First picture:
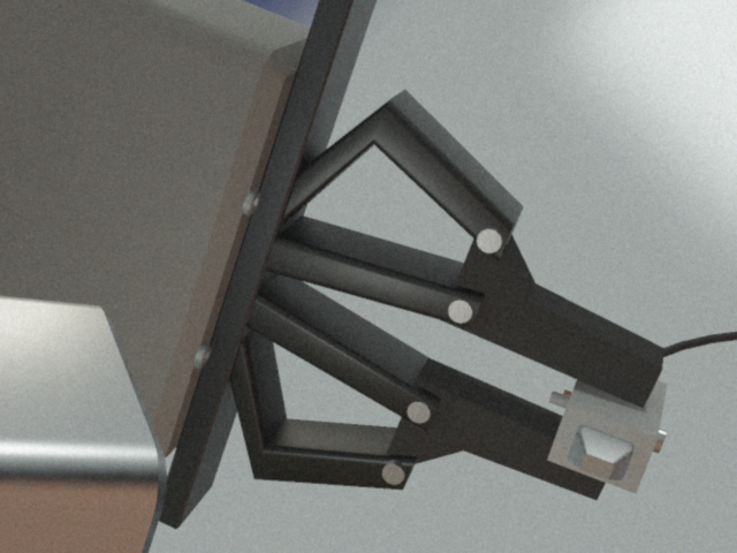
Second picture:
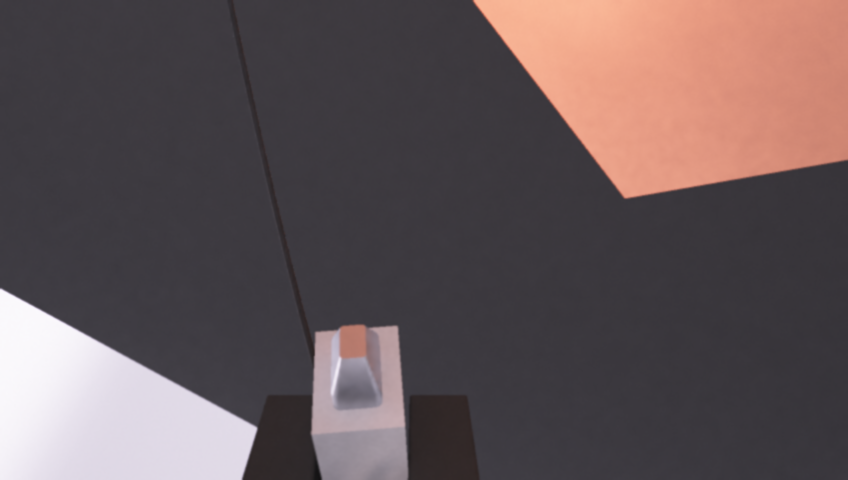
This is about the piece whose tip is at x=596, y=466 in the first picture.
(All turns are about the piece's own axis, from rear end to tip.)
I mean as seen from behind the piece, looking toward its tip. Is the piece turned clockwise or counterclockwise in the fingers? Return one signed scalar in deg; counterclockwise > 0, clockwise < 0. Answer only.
-5
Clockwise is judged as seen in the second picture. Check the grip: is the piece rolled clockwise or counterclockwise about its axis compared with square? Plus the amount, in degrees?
5° counterclockwise
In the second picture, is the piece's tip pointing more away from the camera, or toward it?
Toward
